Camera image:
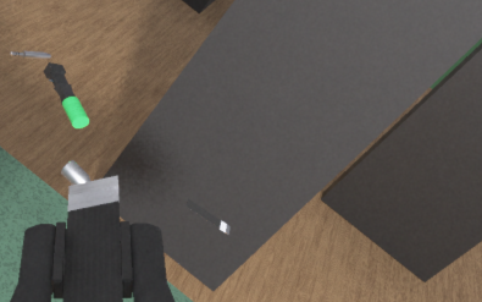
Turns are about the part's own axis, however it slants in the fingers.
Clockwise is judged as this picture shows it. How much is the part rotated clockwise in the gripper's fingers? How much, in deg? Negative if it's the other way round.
-14

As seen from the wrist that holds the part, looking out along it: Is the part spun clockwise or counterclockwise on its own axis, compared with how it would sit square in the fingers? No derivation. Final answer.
counterclockwise

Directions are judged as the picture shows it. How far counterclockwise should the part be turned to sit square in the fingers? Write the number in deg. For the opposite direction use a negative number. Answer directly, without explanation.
-14
